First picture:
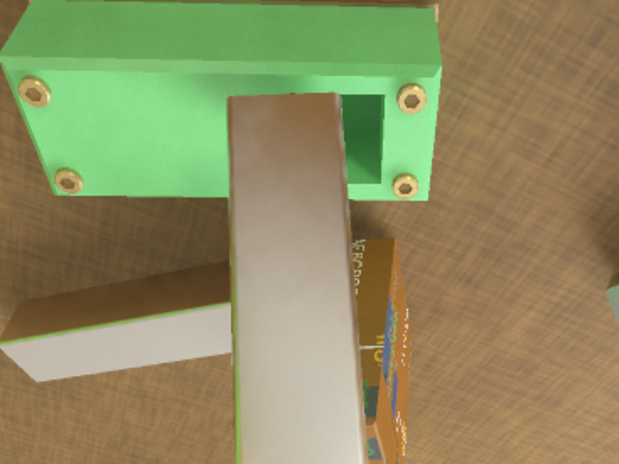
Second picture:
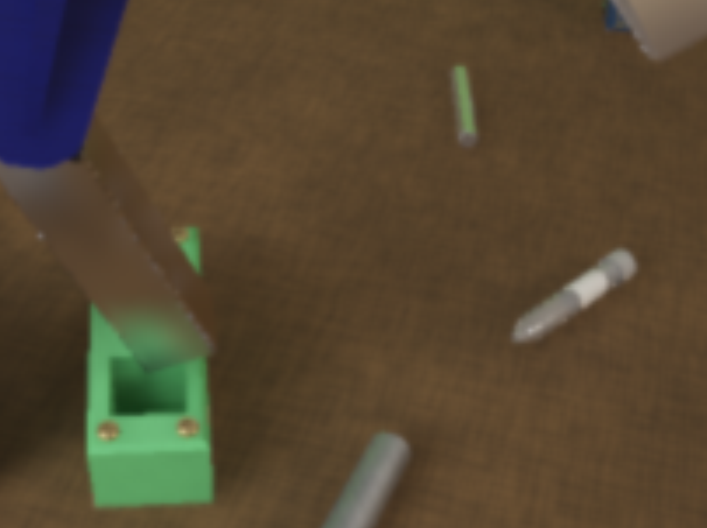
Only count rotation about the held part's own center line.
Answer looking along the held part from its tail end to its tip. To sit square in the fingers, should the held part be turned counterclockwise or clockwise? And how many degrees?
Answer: counterclockwise, 2 degrees

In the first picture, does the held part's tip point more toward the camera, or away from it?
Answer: away

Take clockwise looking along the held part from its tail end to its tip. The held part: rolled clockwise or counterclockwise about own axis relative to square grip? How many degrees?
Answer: clockwise, 2 degrees
